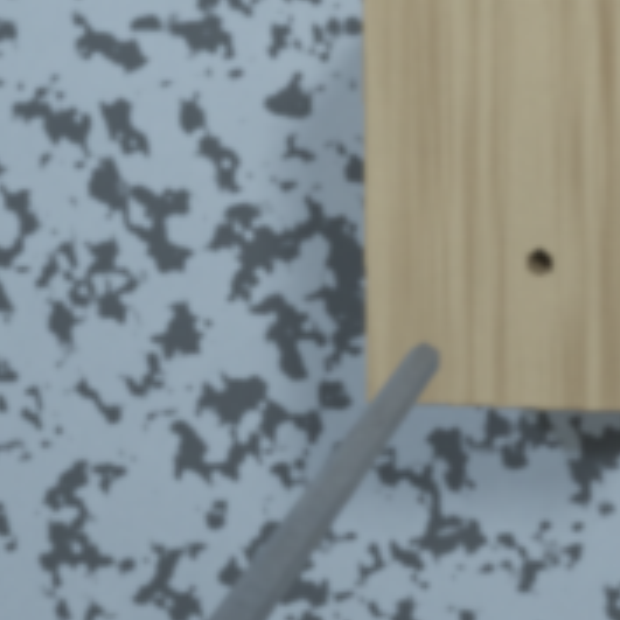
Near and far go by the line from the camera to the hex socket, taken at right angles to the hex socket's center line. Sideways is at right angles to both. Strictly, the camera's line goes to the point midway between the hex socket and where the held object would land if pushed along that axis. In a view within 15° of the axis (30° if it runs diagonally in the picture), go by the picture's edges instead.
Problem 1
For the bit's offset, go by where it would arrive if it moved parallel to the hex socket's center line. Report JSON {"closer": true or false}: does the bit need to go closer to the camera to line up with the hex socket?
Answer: {"closer": false}

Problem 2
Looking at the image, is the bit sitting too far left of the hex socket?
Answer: Yes

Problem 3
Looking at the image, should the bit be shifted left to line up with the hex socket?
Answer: No

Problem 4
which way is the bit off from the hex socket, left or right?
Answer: left
